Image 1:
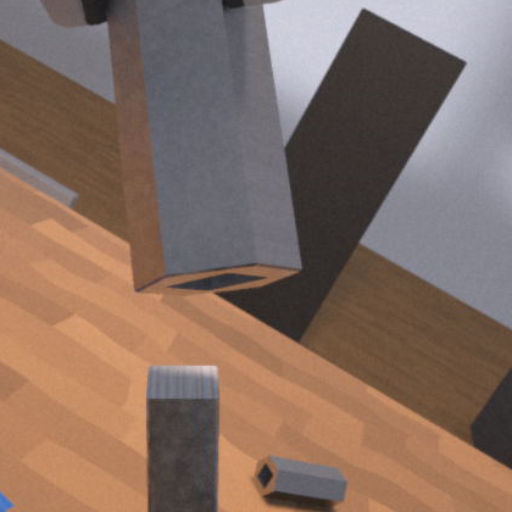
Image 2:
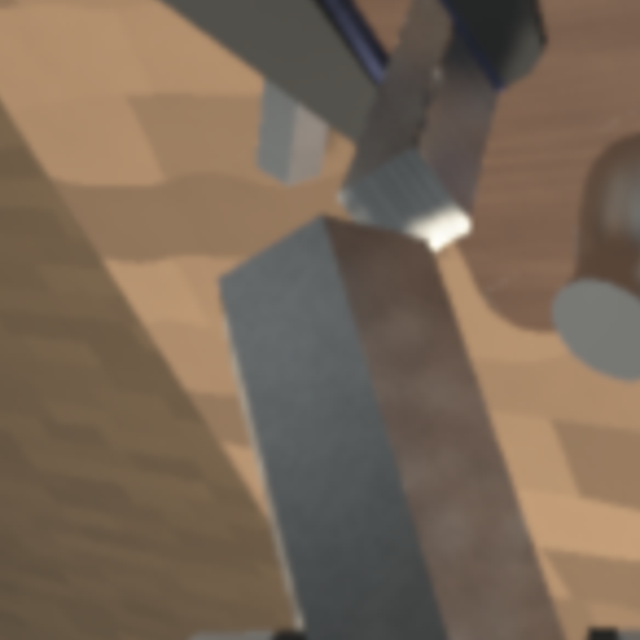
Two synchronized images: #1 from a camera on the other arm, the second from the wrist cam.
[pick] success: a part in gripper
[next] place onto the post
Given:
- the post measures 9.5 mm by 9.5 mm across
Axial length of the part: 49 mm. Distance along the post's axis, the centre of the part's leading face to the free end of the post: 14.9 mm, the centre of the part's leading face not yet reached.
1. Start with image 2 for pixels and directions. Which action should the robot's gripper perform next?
Tilt the part's rear end 27.3° to the left and 13.3° nearer to the camera, pivoting on its leading end. Turn it 35.1° anticlockwise, as seen from its rear end. Move the part 4.2 mm to the right and 2.3 mm nearer to the camera. Then push it straight on.
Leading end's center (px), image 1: (217, 282)
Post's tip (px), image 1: (182, 381)
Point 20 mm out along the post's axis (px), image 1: (182, 238)
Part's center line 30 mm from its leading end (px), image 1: (190, 62)
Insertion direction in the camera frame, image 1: [0.00, 0.96, 0.27]
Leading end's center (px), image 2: (326, 296)
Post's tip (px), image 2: (403, 211)
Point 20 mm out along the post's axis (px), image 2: (369, 322)
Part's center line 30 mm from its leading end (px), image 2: (411, 589)
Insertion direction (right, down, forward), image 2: [0.11, -0.68, 0.73]
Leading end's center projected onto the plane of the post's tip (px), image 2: (354, 216)
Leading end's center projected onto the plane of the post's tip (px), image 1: (216, 388)
